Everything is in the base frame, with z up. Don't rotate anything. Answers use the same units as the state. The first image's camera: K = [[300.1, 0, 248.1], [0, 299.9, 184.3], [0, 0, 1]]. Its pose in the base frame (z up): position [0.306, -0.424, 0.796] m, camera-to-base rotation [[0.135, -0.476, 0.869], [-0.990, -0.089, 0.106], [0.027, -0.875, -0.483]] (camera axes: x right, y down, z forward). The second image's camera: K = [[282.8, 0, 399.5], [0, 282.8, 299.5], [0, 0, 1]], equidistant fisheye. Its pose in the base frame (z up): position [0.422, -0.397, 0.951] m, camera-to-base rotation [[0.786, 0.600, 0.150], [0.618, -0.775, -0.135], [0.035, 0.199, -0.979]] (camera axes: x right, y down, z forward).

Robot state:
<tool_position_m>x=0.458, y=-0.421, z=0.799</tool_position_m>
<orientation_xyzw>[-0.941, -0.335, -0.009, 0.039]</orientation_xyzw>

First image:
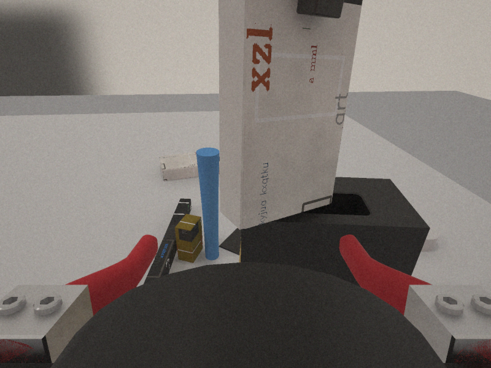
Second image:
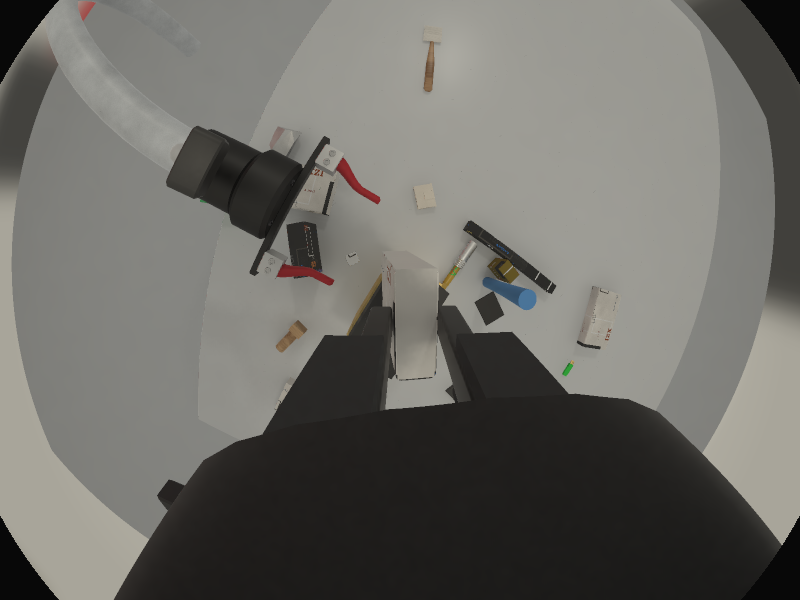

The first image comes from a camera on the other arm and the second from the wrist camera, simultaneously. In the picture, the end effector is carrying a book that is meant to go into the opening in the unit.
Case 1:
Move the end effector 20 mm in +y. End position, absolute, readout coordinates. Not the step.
x=0.458, y=-0.401, z=0.799

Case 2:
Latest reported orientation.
[-0.941, -0.335, -0.009, 0.039]
